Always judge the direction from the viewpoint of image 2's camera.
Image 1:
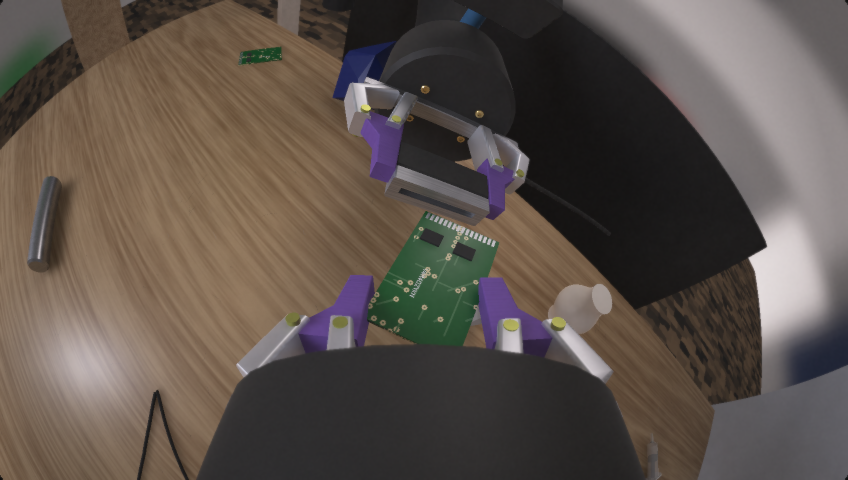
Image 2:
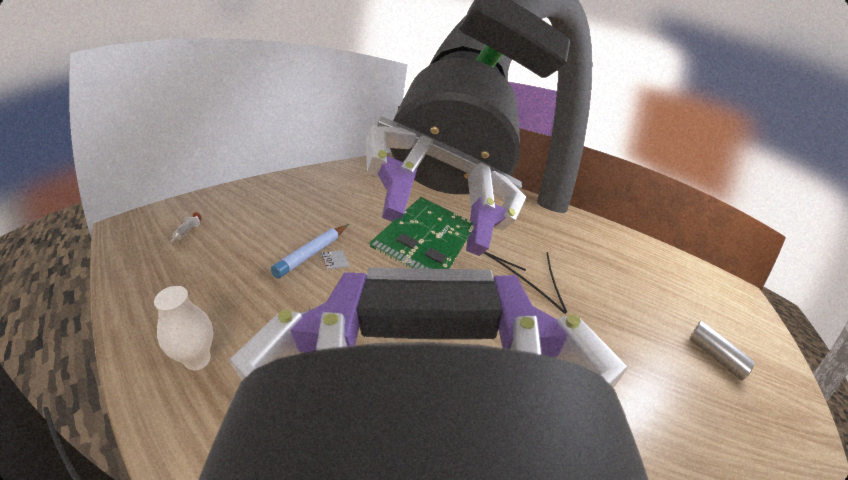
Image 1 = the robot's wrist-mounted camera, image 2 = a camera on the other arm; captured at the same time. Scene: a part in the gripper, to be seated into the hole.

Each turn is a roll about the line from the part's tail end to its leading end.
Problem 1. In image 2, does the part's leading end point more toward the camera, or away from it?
Toward

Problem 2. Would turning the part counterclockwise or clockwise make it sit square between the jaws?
Clockwise
